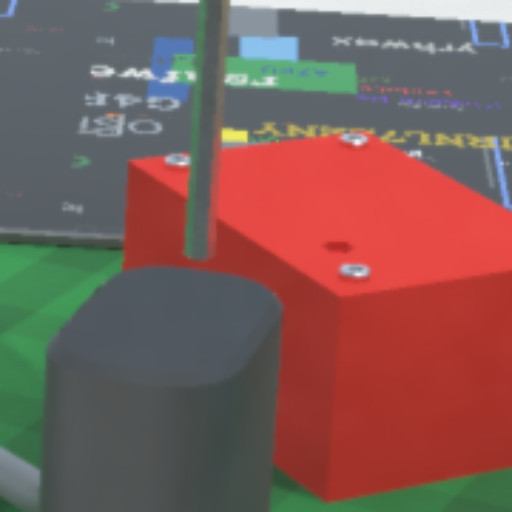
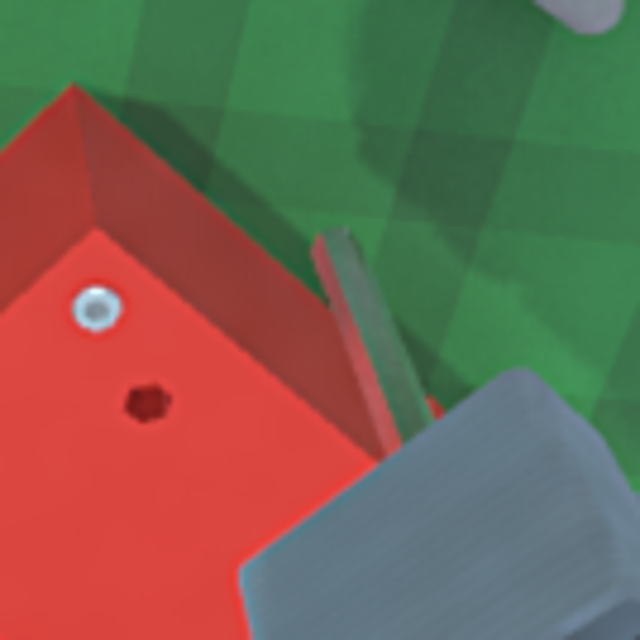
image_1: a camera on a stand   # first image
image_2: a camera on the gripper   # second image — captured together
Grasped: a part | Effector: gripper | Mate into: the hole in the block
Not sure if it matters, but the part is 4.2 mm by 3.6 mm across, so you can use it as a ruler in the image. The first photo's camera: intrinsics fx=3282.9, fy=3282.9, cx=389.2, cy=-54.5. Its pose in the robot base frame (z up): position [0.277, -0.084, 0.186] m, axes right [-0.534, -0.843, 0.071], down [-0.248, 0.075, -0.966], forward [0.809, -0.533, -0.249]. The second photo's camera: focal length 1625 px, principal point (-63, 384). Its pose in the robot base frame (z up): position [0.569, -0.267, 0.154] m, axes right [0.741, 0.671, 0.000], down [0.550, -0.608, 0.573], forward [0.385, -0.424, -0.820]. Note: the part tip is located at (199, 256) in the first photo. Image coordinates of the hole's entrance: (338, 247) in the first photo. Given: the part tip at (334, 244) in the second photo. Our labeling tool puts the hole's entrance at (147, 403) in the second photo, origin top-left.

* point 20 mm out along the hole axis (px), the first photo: (348, 111)
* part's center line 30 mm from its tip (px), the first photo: (211, 45)
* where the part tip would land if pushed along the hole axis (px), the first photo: (198, 272)
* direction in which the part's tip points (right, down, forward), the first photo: [-0.07, 0.97, 0.25]
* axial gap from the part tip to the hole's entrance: 2.2 mm
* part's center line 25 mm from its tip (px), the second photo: (402, 415)
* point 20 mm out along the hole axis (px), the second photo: (173, 543)
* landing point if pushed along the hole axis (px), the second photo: (329, 231)

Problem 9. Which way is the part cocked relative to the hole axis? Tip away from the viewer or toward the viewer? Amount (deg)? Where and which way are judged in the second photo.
0°

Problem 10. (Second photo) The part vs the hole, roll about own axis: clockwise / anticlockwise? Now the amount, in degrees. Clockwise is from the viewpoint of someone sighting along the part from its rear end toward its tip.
Can't tell exactly from this view: somewhere between 27° clockwise and 4° anticlockwise. A closer look or another angle would help.

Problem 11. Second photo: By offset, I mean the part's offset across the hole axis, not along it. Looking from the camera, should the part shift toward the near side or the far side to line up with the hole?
Far side

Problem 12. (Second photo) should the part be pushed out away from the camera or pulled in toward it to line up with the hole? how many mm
pushed out away from the camera, 12.7 mm
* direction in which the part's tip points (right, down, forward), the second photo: [0.00, -0.57, 0.82]
